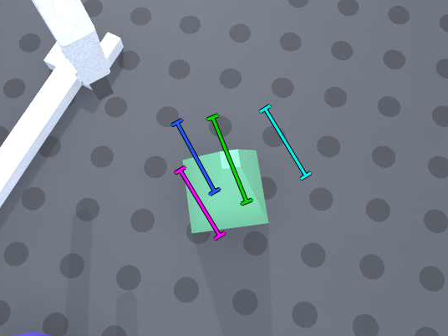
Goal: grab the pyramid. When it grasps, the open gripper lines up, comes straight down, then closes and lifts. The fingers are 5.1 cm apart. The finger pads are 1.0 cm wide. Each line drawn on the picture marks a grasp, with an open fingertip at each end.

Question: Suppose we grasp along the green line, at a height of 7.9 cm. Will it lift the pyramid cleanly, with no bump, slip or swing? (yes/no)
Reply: no
